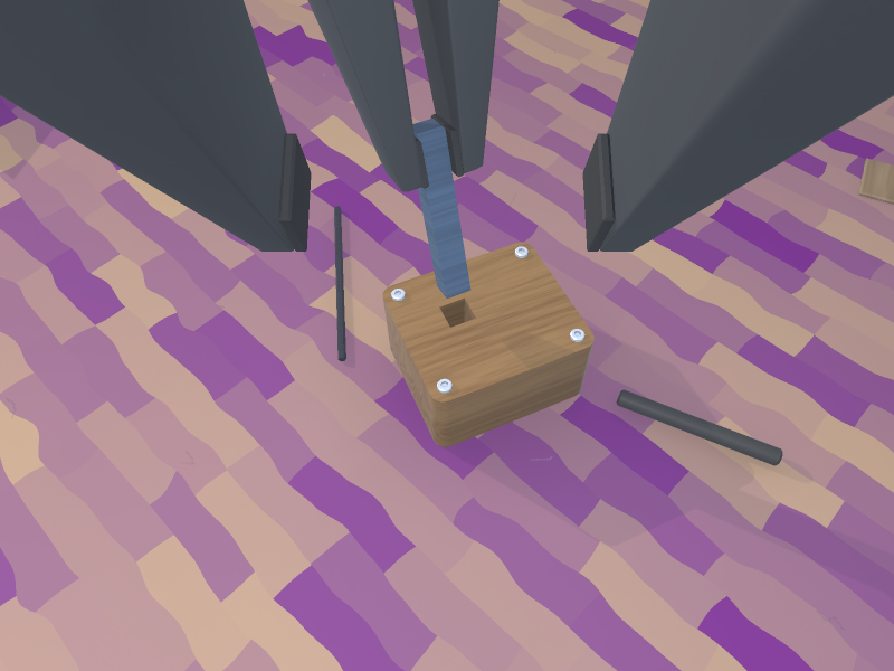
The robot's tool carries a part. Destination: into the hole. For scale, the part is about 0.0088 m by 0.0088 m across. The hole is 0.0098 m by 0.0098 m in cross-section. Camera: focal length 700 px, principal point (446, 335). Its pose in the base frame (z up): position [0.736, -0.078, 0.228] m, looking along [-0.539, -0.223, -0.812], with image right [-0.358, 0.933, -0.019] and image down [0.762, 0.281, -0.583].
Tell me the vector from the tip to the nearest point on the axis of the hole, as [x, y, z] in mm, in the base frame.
[-0.9, 0.9, 0.0]
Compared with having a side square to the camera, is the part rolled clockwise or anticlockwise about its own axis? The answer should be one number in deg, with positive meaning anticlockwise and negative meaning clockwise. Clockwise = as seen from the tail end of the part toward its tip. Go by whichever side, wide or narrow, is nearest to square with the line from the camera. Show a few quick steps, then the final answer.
Across its tip, its midline runs from (443, 293) to (464, 285)
Square to the camera, that would run from (442, 291) to (465, 287)
So it's rolled about 17° anticlockwise
Answer: 17
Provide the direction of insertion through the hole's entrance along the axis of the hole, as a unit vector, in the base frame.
[0.00, 0.00, -1.00]
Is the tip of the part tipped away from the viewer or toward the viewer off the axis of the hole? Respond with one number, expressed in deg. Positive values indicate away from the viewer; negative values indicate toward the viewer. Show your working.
Tip at (454, 289)
50 mm back along its center line: (429, 150)
If it were straight, that would be at (452, 174)
The difference has a component of 31.2 px away from the viewer
At about 2.34 px/mm, that's 31.2 / 2.34 = 13.3 mm
Its tail end leans asin(13.3 / 50) = 15° that way, so its tip points toward the viewer
Answer: -15
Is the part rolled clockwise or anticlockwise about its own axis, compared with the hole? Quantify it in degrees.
0 degrees
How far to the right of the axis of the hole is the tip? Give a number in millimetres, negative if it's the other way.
-1.1
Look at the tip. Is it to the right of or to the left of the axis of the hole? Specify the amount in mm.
Left, 1.1 mm
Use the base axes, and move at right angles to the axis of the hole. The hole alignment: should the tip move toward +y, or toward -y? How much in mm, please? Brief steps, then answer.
Move to the right ≈ 1.1 mm, along [-0.36, 0.93, 0.00]
Move away from the viewer ≈ 0.5 mm, along [-0.93, -0.36, 0.00]
y: 1.1 × 0.93 + 0.5 × -0.36 = 0.8 mm
Answer: +y, 0.8 mm
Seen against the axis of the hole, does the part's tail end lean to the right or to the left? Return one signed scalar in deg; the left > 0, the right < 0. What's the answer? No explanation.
8
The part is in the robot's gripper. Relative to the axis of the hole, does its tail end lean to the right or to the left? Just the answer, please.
Left
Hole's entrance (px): (457, 312)
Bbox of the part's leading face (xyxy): [439, 280, 468, 298]
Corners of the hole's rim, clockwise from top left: (439, 307), (464, 298), (476, 318), (450, 327)
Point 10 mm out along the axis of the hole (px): (457, 294)
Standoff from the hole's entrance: 13.6 mm
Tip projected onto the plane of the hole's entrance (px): (454, 313)
